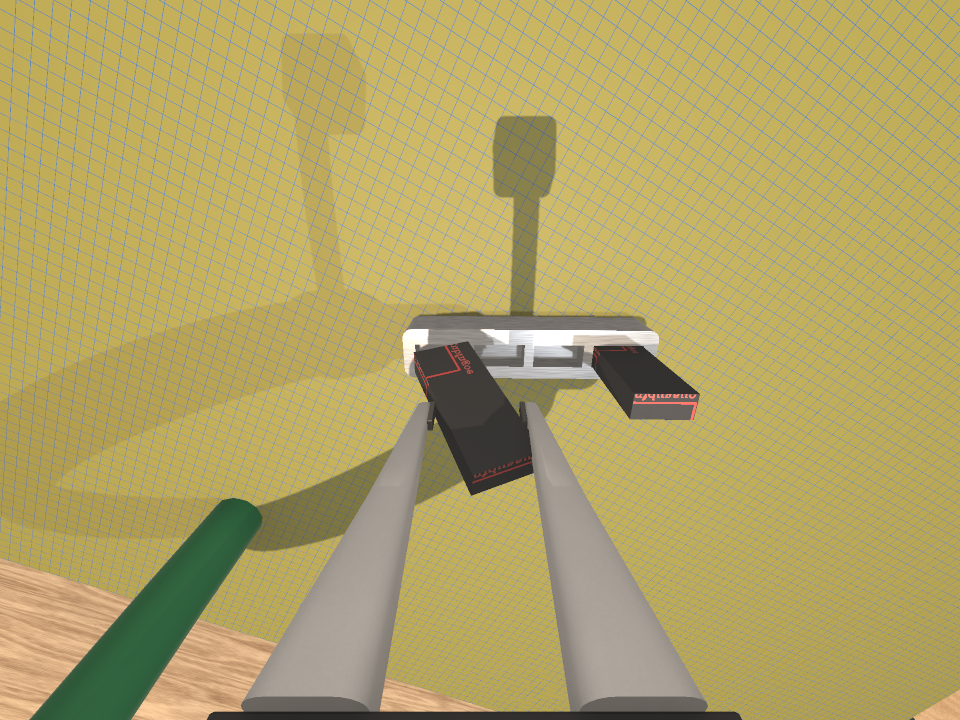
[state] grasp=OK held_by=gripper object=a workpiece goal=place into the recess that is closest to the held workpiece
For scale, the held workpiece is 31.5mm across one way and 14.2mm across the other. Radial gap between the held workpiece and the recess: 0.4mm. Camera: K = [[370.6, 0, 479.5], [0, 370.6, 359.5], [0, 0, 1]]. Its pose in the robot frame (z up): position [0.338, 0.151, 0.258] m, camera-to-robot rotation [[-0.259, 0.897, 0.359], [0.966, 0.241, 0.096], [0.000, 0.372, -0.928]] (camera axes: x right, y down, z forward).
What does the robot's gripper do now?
Swing the workpiece's back end 28° left and 11° towards the camera, pivoting on its leading end. Shift the workpiece 0.8 mm left and 12.1 mm away from the camera. Then guide it straight in.
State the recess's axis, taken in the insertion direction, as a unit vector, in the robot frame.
[0.00, 0.00, -1.00]
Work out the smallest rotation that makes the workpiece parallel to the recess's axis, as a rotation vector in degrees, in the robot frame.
[28, -10, 0]
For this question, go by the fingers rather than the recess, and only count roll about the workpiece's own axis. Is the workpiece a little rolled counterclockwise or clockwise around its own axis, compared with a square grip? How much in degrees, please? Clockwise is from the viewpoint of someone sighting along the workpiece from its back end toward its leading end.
Clockwise, 4°
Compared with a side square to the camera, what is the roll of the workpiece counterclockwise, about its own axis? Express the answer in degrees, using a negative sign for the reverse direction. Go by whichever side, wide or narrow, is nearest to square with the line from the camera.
-22
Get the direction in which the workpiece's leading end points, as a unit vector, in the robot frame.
[-0.17, -0.46, -0.87]
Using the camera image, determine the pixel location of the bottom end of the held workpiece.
(441,356)
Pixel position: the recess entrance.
(440,355)
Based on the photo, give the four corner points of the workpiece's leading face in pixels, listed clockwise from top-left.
(413,352), (468,341), (467,360), (414,372)
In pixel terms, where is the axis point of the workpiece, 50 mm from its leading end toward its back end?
(476,419)
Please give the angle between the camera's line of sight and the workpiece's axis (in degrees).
42°
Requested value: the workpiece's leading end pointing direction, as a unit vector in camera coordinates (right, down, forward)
[-0.40, -0.59, 0.70]
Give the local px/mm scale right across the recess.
1.5
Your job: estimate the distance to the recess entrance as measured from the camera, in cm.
24.3 cm
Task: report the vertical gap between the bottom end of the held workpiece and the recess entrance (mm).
31.2 mm
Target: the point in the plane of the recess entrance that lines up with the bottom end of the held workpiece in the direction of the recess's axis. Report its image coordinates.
(446,338)
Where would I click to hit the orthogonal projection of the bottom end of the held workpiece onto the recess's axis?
(435,375)
